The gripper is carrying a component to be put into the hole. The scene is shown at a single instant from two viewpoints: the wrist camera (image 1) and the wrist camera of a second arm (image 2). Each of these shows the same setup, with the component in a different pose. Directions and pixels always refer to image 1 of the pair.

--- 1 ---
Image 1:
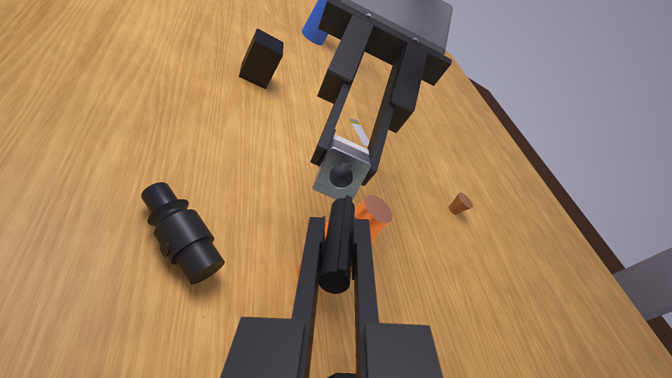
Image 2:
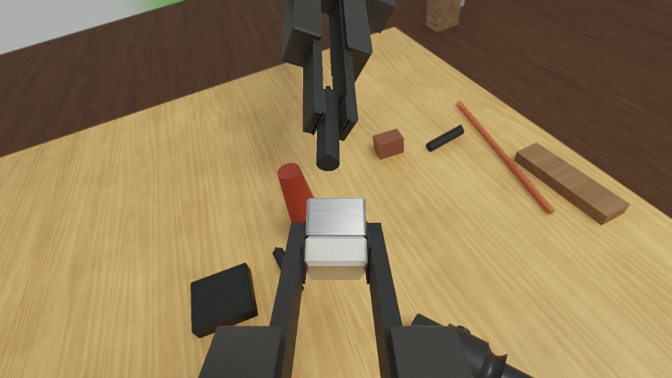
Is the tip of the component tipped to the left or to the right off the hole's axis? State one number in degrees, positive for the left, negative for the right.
-2
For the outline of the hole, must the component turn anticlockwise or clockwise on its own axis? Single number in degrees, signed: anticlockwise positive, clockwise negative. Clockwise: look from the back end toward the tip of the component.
-1
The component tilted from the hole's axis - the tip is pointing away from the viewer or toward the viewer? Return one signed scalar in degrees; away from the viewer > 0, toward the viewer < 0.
-7
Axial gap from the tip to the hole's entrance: 2.30 cm

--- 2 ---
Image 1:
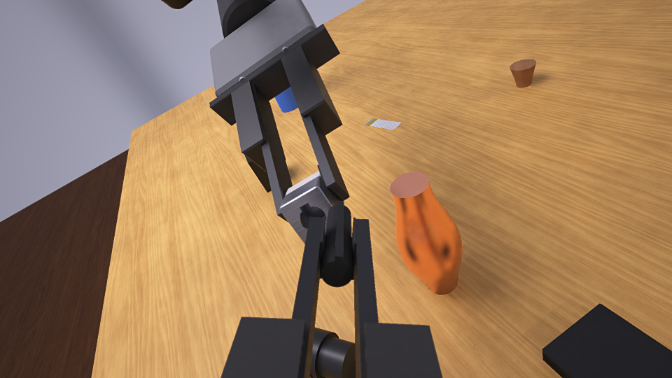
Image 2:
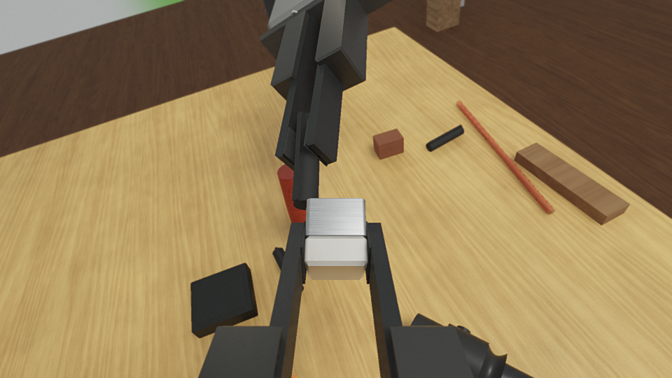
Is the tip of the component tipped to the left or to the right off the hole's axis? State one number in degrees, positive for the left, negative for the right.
0
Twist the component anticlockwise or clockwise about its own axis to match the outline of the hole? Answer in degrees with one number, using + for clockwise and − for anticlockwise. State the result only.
-38
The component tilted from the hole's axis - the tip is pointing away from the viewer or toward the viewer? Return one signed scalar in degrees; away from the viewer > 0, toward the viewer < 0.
0
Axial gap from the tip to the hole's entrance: 0.36 cm

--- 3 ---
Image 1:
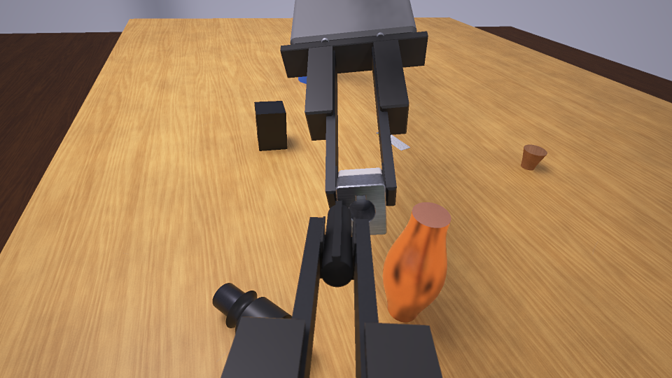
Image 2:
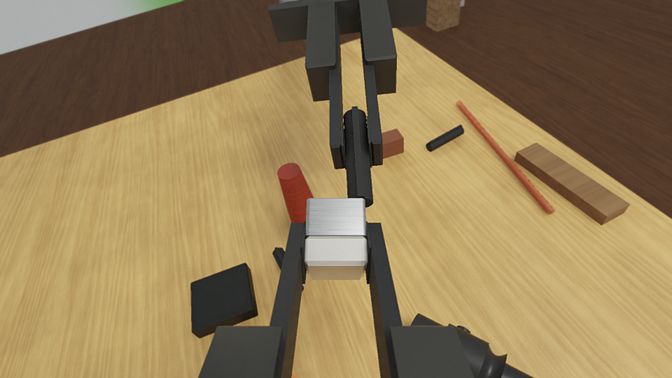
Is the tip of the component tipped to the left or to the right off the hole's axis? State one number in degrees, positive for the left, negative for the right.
2
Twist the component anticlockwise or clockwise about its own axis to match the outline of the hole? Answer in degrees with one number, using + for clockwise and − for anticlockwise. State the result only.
-3
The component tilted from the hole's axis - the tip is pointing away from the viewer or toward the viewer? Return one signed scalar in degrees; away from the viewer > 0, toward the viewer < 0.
0
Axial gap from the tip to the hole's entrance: 0.29 cm
